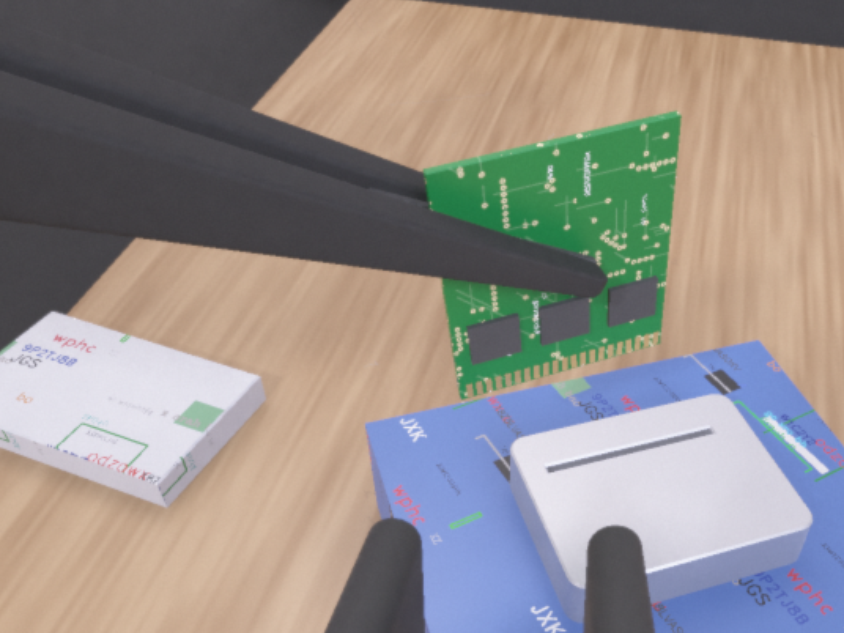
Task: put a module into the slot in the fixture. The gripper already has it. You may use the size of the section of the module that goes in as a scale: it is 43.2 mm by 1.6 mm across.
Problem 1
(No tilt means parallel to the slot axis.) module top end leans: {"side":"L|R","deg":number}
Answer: {"side":"L","deg":3}

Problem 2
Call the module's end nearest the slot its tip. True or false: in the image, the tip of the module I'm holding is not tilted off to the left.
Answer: True

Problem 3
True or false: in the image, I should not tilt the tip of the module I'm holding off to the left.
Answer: False

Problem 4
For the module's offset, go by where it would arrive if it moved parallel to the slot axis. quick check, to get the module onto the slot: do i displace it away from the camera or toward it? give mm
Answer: away from the camera, 14.7 mm

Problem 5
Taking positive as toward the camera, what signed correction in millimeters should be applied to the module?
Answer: -14.7 mm

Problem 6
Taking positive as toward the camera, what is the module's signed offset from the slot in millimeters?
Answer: +14.7 mm

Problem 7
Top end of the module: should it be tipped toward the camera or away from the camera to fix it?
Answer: away

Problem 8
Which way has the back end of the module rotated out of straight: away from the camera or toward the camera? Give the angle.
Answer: Toward the camera, 6°

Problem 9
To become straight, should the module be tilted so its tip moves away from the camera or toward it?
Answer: It should be tilted so its tip moves toward the camera.

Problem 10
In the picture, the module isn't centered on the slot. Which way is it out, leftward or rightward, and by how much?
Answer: Leftward, 17.4 mm
